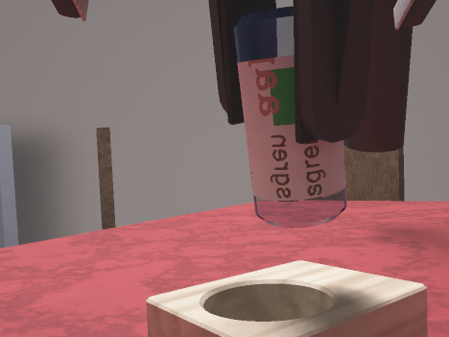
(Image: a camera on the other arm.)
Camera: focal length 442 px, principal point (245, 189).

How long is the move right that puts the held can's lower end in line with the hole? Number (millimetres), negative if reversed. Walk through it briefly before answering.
Leading end at (301, 214), hole at (267, 297)
Gap along the axis ≈ 20.1 mm
Pushed straight in, it lands at (303, 294)
Its miss has a component of 36.1 px right
Scale that way ≈ 4.01 px/mm
Offset = 36.1 / 4.01 = 9.0 mm
Answer: -9.0
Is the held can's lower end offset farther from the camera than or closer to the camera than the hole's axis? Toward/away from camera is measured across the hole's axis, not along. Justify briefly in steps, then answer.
Leading end at (301, 214), hole at (267, 297)
Gap along the axis ≈ 20.1 mm
Pushed straight in, it lands at (303, 294)
Its miss has a component of 1.9 px farther from the camera
Scale that way ≈ 1.2 px/mm
Offset = 1.9 / 1.2 = 1.6 mm
Answer: Farther
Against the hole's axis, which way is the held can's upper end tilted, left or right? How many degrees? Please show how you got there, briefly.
Leading end at (301, 214)
30 mm back along its center line: (290, 92)
If it were straight, that would be at (296, 92)
The difference has a component of 7.8 px left
At about 4.23 px/mm, that's 7.8 / 4.23 = 1.8 mm
Its upper end leans asin(1.8 / 30) = 3° that way, so its leading end points right
Answer: Left, 3°
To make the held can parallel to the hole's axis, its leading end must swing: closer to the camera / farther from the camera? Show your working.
If it were straight, the held can would be seen about 83° from end-on
It's seen about 71° from end-on
Its upper end leans 83 - 71 = 12° closer to the camera, so its leading end points farther from the camera
Answer: Closer
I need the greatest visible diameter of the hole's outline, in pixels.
130 px
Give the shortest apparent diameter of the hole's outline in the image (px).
39 px
